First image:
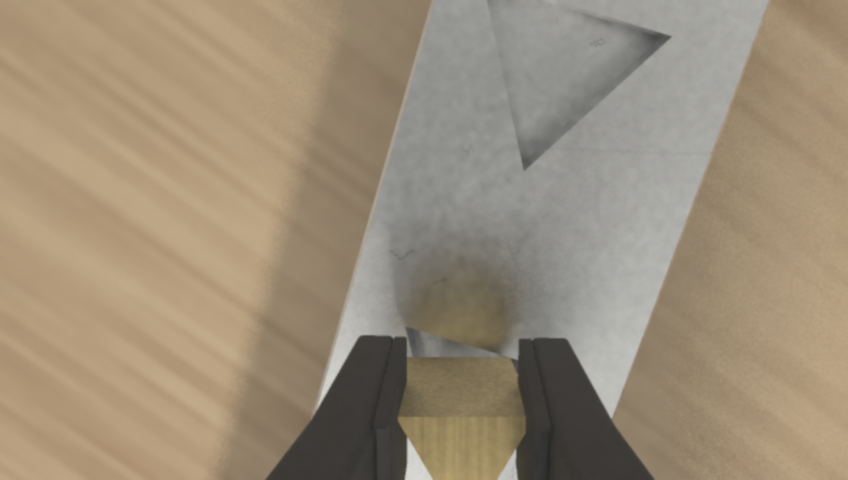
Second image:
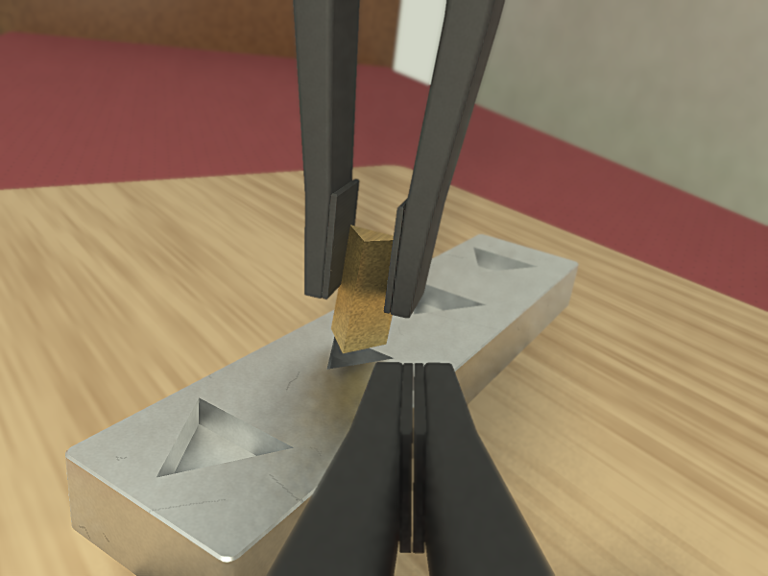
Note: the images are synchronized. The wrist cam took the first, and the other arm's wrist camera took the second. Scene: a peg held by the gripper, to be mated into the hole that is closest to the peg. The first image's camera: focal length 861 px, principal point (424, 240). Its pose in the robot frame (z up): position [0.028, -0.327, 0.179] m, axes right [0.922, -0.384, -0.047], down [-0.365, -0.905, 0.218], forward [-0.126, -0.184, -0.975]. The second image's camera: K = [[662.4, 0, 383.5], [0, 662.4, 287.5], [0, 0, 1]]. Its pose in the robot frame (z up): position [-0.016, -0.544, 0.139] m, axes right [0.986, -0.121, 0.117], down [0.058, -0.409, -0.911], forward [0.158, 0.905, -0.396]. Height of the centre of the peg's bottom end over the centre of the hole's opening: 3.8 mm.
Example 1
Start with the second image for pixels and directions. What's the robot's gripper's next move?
Swing the peg's tail end 4° to the left and 6° nearer to the camera, pivoting on its leading end. Turn it 17° clockwise, as seen from its tail end. Then push it straight in.

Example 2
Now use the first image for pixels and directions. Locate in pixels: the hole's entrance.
(456, 378)

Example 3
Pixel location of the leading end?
(455, 387)

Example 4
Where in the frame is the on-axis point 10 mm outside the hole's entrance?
(455, 402)

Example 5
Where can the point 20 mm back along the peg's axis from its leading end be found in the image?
(461, 425)

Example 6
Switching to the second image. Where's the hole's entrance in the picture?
(352, 353)

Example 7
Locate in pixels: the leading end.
(353, 341)

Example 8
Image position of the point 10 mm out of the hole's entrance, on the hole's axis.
(355, 322)

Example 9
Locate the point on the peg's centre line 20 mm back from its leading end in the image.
(366, 276)

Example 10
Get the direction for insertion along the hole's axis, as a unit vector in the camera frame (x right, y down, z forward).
[-0.12, 0.91, 0.40]

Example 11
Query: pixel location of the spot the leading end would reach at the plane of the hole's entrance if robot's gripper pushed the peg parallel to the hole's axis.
(352, 353)

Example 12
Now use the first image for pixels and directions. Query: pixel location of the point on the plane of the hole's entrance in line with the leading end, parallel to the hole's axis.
(456, 378)

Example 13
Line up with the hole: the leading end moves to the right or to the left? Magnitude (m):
0.000 m

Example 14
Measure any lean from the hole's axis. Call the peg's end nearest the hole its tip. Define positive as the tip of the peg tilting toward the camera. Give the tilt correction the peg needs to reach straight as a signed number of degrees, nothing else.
7

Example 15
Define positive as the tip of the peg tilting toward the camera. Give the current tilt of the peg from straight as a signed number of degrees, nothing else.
-7
